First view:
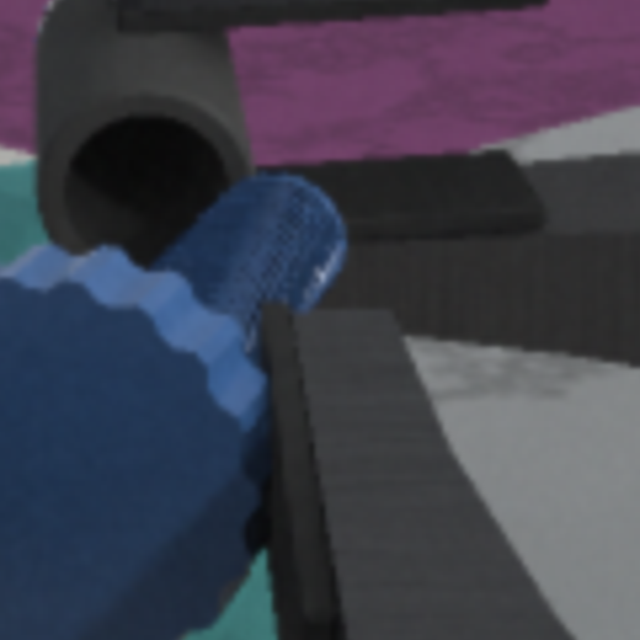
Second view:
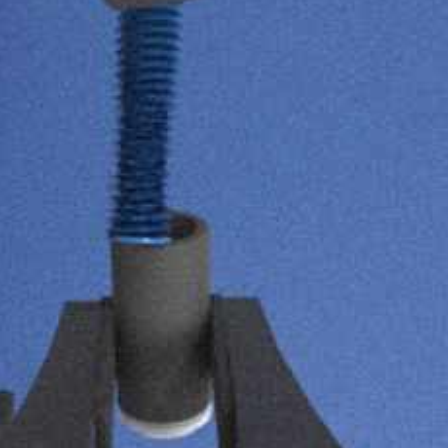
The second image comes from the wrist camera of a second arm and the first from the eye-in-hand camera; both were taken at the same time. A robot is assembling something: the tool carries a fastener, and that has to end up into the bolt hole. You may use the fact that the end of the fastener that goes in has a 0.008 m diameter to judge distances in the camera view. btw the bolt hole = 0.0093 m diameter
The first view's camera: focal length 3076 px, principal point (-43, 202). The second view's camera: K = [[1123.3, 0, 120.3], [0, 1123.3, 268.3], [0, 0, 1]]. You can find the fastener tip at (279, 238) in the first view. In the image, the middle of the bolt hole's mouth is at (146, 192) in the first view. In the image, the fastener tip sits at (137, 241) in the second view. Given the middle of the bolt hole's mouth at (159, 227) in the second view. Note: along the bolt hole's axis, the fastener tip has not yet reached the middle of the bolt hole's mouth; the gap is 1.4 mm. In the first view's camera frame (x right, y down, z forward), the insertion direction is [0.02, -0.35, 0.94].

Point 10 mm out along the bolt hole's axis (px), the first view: (152, 257)
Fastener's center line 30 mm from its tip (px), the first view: (111, 416)
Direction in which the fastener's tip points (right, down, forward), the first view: [0.36, -0.27, 0.89]
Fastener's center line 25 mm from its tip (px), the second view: (149, 23)
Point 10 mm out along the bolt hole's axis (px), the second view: (157, 149)
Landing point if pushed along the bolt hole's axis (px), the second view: (138, 251)
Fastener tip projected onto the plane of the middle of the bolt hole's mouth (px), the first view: (277, 229)
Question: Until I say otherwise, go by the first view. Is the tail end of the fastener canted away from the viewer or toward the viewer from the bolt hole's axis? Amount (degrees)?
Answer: Toward, 7.1 degrees
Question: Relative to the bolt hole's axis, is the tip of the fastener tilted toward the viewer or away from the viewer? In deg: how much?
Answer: Away, 7.1 degrees
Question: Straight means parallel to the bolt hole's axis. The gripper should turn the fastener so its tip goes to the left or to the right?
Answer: So the tip goes to the left.
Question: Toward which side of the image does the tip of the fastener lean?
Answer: Right
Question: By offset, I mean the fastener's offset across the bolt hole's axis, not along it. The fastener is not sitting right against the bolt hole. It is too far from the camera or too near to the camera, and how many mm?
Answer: Too far from the camera, by 3.4 mm.
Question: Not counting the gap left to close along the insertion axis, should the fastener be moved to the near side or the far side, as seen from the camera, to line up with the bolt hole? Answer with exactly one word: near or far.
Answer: near
